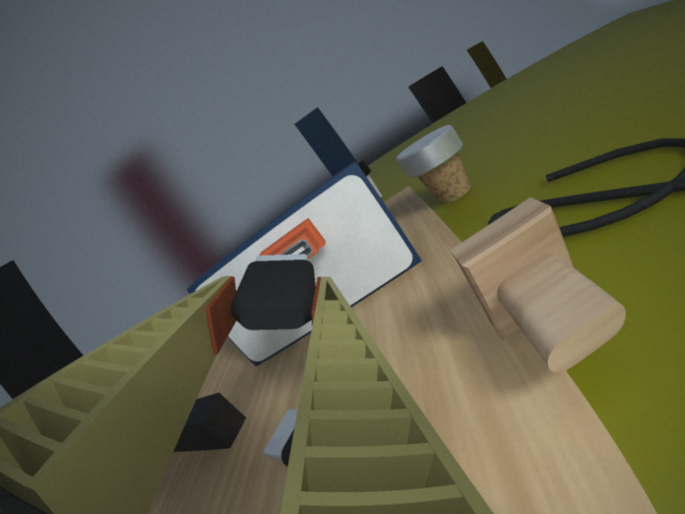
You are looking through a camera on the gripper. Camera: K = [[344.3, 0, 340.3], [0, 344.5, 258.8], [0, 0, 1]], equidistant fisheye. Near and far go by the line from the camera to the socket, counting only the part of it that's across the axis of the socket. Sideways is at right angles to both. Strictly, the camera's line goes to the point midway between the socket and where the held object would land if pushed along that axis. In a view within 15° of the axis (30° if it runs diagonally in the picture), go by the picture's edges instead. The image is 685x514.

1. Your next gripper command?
Tilt the gripped cable plug's tail end 4° left, pivoting on its tip. Roll it 35° counterclockwise, as seen from its tail end. Move the gripped cable plug 2 mm right and 1 mm farther from the camera. Then guide it straight in.
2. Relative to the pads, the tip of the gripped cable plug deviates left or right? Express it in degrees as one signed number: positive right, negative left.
-6
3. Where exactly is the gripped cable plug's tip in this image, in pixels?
(282, 261)
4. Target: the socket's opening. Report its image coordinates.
(288, 259)
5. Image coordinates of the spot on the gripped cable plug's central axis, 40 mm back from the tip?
(274, 306)
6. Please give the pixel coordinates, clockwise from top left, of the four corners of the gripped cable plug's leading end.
(256, 255), (307, 253), (307, 267), (257, 268)
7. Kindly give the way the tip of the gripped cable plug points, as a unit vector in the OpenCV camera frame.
[-0.10, -0.31, 0.94]
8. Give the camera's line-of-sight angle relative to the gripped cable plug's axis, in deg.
19°
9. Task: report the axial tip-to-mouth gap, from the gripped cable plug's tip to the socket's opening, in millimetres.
7 mm
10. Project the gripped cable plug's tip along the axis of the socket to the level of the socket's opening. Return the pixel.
(284, 255)
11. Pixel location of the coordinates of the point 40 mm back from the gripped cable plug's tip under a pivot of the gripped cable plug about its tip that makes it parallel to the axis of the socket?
(263, 306)
